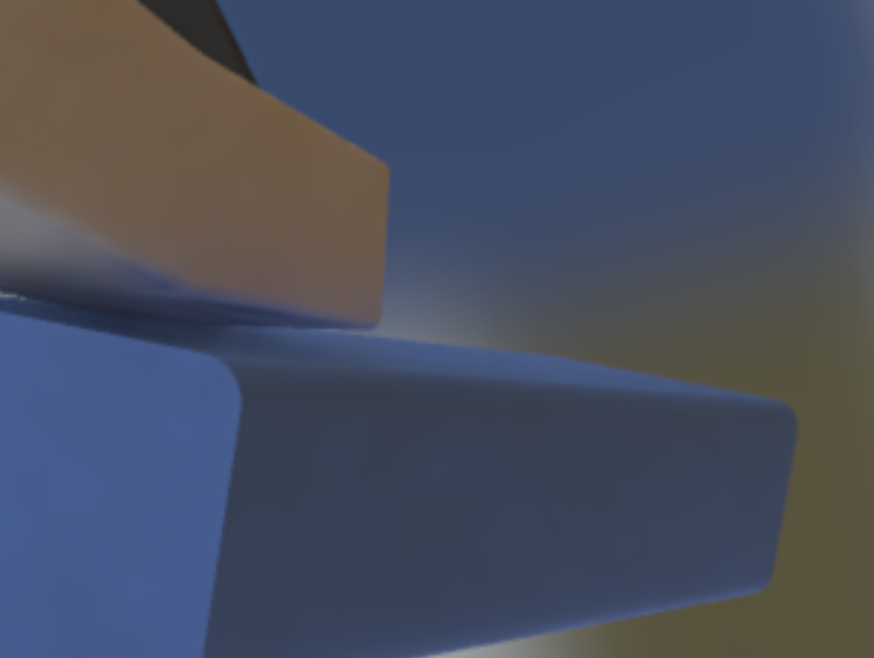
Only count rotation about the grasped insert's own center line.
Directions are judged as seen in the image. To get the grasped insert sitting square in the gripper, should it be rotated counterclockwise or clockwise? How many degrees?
counterclockwise, 8°

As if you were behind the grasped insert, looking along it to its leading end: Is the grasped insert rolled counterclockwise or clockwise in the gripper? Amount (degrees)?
clockwise, 8°
